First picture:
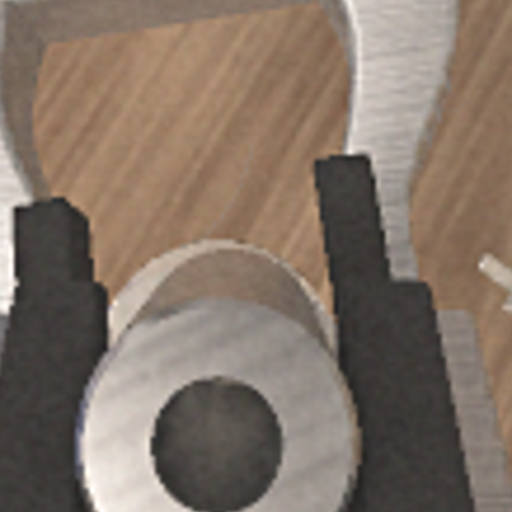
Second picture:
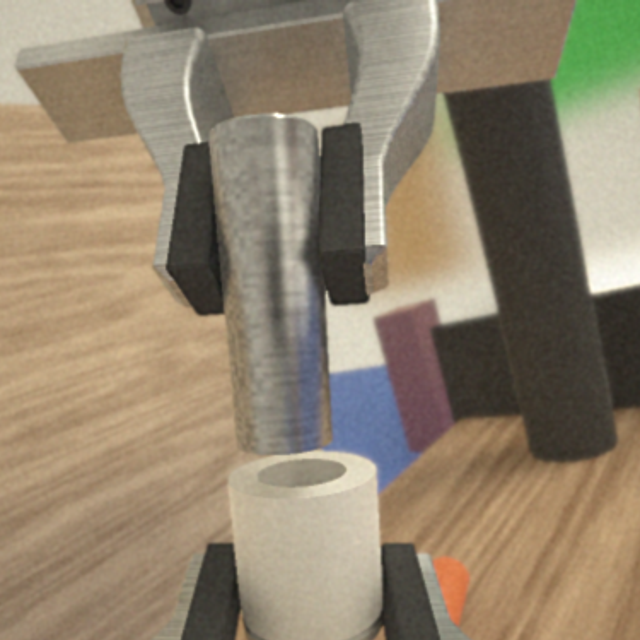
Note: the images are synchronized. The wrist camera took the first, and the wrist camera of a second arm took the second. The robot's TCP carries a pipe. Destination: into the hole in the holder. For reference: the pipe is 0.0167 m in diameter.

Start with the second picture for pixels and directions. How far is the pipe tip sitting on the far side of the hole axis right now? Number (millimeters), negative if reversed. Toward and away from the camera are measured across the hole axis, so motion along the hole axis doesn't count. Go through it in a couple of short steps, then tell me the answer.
Leading end at (284, 441), hole at (301, 471)
Gap along the axis ≈ 7.9 mm
Pushed straight in, it lands at (288, 484)
Its miss has a component of 11.9 px nearer to the camera
Scale that way ≈ 1.74 px/mm
Offset = 11.9 / 1.74 = 6.8 mm
Final answer: -6.8
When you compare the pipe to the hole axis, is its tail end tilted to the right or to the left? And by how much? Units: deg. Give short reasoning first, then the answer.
Leading end at (284, 441)
30 mm back along its center line: (272, 260)
If it were straight, that would be at (269, 261)
The difference has a component of 3.0 px to the right
At about 6.21 px/mm, that's 3.0 / 6.21 = 0.5 mm
Its tail end leans asin(0.5 / 30) = 1° that way, so its leading end points to the left
Final answer: right, 1°
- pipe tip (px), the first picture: (229, 342)
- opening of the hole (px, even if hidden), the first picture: (216, 408)
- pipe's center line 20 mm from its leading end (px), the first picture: (225, 373)
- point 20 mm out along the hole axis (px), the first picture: (215, 452)
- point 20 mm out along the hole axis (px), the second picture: (293, 366)
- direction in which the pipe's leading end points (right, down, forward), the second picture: [0.06, 0.98, 0.21]
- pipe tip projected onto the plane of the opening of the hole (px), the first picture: (229, 330)
